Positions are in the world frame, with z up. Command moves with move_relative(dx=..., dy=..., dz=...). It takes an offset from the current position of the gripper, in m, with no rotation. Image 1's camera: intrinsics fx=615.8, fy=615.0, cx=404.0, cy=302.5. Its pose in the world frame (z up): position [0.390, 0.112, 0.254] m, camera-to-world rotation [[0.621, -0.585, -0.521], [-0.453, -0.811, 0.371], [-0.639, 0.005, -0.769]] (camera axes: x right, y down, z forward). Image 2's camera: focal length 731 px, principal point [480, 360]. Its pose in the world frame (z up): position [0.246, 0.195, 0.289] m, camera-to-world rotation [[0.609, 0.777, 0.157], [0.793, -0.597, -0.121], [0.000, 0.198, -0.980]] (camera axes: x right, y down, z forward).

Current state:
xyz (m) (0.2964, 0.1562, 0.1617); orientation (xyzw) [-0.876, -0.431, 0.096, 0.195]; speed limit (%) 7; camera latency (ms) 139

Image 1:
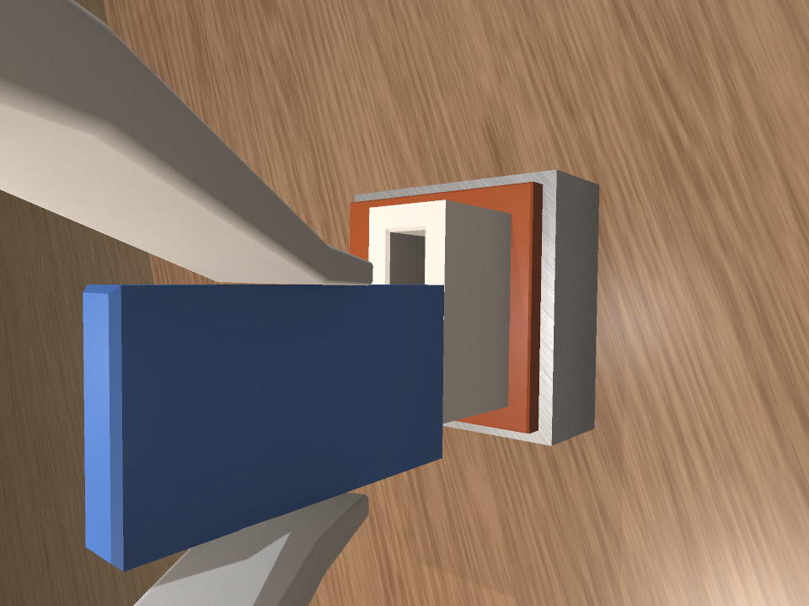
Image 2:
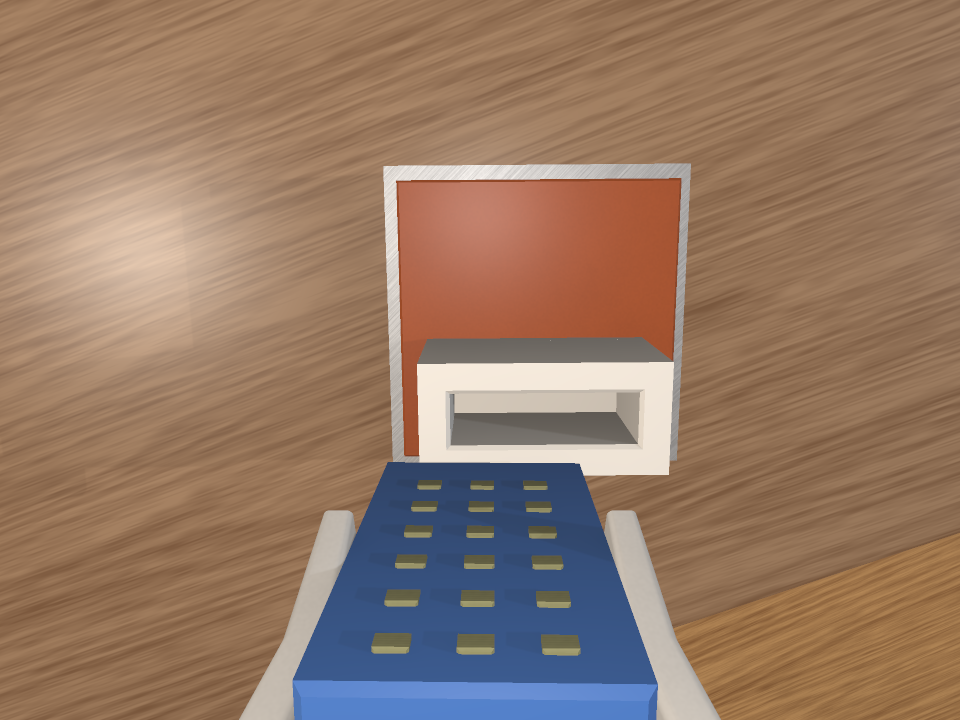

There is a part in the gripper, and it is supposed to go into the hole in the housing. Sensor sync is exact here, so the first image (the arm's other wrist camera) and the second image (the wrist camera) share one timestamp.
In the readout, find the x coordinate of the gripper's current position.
0.2964
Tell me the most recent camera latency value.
139 ms
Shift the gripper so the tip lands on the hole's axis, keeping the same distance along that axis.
move_relative(dx=-0.0021, dy=0.0206, dz=0.0000)
